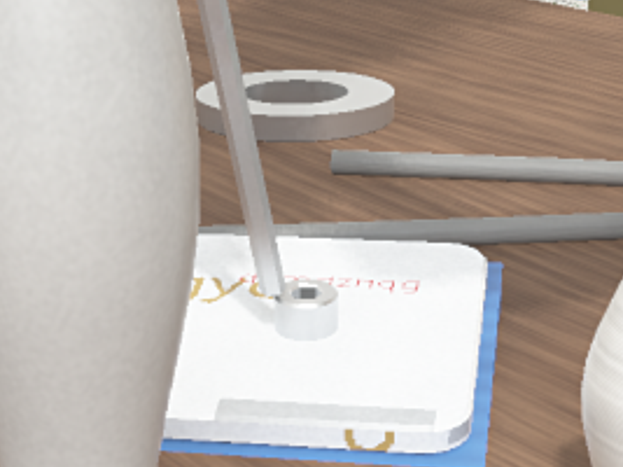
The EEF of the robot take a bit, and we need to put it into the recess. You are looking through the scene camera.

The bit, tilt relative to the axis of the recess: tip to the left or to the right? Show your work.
Tip at (273, 291)
30 mm back along its center line: (229, 83)
If it were straight, that would be at (268, 77)
The difference has a component of 38.7 px to the left
At about 7.95 px/mm, that's 38.7 / 7.95 = 4.9 mm
Its rear end leans asin(4.9 / 30) = 9° that way, so its tip points to the right
So: right
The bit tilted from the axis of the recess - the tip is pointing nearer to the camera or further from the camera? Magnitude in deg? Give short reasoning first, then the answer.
If it were straight, the bit would be seen about 64° from end-on
It's seen about 63° from end-on
Its rear end leans 64 - 63 = 1° nearer to the camera, so its tip points further from the camera
So: further, 1 degree
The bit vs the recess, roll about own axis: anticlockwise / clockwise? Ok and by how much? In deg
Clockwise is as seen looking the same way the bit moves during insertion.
Can't tell exactly from this view: somewhere between 11 degrees clockwise and 30 degrees anticlockwise. A closer look or another angle would help.
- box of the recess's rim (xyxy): [290, 284, 321, 298]
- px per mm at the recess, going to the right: 7.4
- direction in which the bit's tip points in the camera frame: [0.21, 0.84, 0.49]
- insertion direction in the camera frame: [0.05, 0.87, 0.49]
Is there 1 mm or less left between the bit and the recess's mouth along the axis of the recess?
yes
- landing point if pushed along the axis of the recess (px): (273, 294)
